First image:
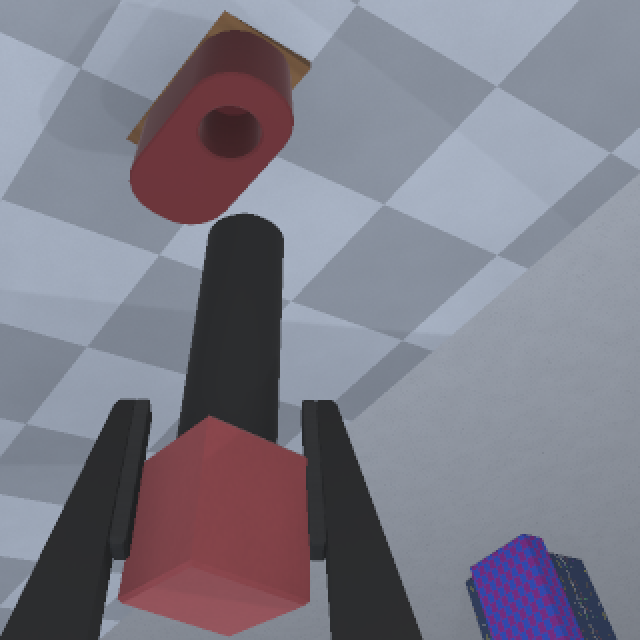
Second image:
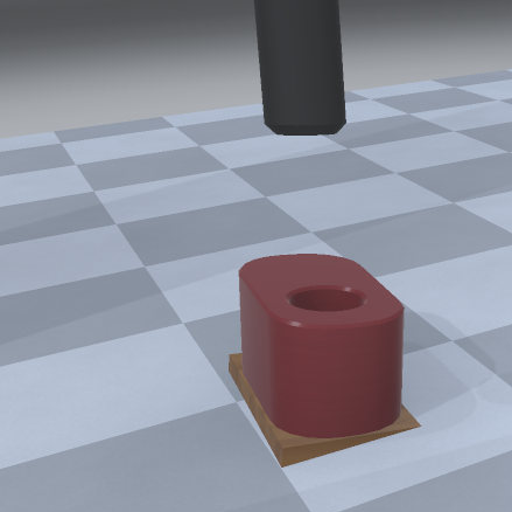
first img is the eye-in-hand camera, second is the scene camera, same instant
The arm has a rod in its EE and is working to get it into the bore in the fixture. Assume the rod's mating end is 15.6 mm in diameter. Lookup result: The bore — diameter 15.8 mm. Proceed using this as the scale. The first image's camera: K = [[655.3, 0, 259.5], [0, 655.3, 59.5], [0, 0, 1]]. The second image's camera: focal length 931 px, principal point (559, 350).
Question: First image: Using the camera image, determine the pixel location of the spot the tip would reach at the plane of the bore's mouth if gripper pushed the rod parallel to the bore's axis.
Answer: (250, 137)
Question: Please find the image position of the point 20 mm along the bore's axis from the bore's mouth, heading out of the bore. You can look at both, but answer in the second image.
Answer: (326, 206)
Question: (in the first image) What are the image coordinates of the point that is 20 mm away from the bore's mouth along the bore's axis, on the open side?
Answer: (225, 183)
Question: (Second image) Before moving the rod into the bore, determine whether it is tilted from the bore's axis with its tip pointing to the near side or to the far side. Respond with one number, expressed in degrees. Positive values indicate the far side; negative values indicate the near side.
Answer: -6.4
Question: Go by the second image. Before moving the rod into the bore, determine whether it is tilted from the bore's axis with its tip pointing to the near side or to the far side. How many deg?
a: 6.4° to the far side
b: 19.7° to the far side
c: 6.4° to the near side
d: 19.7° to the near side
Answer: c
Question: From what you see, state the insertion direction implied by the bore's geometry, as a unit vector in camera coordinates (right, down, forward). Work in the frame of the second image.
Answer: [-0.09, 0.93, 0.37]
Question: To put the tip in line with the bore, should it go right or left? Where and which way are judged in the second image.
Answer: right
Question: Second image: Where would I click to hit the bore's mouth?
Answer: (327, 297)
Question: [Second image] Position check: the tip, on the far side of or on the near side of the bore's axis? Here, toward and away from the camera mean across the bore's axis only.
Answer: near side
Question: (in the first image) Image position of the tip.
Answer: (246, 232)
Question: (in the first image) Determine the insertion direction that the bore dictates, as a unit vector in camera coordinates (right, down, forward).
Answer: [0.01, -0.46, 0.89]
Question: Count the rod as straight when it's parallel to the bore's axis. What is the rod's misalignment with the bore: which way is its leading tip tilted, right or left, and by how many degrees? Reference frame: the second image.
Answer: Right, 3.6 degrees
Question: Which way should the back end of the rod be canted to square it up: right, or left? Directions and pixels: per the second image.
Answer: It should be canted right.
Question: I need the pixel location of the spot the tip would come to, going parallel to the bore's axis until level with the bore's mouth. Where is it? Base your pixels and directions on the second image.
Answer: (308, 303)
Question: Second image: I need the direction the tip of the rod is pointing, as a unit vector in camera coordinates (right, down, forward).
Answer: [0.00, 0.96, 0.28]
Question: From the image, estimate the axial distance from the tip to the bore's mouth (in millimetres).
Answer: 35 mm
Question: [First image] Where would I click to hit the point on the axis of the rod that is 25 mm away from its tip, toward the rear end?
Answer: (236, 343)
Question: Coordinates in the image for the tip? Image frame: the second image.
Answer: (306, 133)
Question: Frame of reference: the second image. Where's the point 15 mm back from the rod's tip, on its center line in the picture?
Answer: (300, 53)
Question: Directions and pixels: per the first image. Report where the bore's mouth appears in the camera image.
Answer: (229, 134)
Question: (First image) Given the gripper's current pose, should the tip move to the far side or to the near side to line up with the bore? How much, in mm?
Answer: near side, 1 mm
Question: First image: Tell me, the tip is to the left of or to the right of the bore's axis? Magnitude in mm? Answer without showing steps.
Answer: right, 5 mm
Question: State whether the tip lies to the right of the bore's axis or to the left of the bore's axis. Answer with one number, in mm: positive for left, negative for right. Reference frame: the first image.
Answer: -5
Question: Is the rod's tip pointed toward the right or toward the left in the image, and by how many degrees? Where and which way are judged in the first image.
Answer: Toward the right, 2.4°
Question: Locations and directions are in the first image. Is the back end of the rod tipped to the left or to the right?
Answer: left
